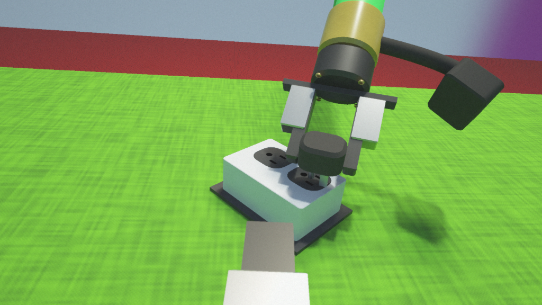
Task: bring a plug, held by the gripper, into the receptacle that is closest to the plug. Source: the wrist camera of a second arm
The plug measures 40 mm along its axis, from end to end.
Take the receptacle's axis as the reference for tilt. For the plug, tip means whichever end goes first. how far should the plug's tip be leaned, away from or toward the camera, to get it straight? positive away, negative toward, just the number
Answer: -12°

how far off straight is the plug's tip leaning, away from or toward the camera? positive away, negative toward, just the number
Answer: +12°

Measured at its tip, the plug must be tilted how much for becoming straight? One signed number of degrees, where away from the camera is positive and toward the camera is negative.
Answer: -12°

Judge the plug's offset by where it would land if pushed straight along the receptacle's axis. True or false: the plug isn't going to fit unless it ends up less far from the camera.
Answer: False

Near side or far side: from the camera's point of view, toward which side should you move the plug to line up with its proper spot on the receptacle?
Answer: Far side

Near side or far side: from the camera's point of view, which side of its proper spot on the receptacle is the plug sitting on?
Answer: Near side

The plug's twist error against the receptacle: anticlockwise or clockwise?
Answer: The twist error is anticlockwise.

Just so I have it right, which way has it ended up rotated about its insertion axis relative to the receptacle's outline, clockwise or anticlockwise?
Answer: Anticlockwise

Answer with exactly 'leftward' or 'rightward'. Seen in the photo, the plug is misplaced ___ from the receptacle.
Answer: rightward

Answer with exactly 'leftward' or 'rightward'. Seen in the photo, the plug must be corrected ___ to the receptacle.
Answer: leftward

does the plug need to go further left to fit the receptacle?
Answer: yes
